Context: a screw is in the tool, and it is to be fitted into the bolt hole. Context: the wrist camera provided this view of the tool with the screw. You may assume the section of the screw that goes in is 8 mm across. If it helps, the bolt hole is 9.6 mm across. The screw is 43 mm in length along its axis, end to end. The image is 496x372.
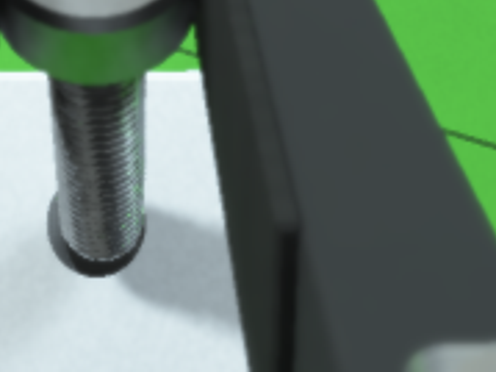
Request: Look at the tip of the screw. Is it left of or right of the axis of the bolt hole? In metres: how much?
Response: 0.0007 m right

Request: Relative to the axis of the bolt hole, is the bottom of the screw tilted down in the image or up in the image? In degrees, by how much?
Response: 22° down

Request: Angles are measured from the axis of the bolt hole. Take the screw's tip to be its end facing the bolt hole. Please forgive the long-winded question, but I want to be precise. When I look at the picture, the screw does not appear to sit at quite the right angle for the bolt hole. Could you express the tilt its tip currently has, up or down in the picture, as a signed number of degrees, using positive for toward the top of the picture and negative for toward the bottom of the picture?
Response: -22°

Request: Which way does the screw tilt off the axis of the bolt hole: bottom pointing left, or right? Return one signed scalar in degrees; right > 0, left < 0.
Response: -2

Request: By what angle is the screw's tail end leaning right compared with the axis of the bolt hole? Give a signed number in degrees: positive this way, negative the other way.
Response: 2

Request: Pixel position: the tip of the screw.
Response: (101, 220)

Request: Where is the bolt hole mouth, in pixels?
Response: (95, 222)

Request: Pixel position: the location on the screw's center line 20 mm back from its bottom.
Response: (98, 106)

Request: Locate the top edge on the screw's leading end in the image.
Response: (101, 180)

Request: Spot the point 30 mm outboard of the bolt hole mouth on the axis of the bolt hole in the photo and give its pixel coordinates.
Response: (74, 194)

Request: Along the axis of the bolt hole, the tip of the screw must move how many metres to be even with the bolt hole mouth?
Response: Can't tell exactly from nearly end-on: probably 0.0000 to 0.0080 m. A look from the side would settle it.

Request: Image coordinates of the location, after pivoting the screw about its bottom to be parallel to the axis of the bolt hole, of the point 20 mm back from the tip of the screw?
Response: (89, 201)

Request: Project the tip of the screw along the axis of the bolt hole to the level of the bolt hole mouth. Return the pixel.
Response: (103, 222)
